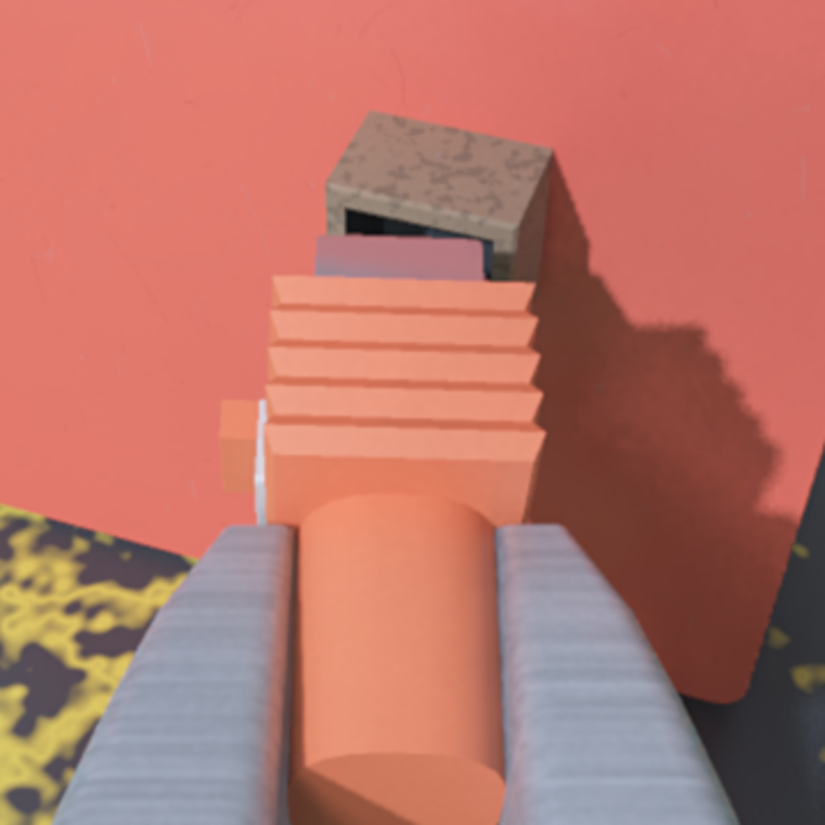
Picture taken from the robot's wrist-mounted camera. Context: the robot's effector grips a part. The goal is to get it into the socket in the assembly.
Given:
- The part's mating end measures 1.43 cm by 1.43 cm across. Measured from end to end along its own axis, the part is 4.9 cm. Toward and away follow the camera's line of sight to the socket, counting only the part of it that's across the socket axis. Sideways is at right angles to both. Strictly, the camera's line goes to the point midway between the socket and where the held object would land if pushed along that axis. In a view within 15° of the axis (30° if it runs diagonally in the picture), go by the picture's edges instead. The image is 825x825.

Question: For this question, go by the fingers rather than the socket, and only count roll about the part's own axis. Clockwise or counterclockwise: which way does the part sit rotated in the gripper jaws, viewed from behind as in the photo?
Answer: Clockwise
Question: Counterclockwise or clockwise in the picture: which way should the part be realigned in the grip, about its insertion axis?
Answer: counterclockwise
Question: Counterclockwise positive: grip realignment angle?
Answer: +3°
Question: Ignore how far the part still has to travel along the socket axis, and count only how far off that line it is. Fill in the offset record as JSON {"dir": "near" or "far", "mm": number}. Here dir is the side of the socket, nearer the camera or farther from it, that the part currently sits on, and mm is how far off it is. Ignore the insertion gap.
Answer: {"dir": "near", "mm": 5.2}
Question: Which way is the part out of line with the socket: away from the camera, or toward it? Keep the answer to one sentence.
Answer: It is out of line toward the camera.
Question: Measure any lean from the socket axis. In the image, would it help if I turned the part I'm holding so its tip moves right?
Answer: Yes
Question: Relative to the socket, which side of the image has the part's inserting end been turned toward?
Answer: Left
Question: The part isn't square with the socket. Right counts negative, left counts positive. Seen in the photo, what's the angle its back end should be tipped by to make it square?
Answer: 20°
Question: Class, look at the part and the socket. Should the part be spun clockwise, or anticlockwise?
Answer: anticlockwise
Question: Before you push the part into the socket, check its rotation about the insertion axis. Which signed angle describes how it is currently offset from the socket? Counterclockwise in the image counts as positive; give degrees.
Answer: -3°
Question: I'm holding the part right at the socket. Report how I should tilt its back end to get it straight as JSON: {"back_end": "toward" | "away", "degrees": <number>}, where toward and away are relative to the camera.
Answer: {"back_end": "toward", "degrees": 2}
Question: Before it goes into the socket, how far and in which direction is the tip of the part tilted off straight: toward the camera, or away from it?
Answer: 2° toward the camera
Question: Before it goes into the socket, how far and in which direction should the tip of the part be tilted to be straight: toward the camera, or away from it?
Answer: 2° away from the camera
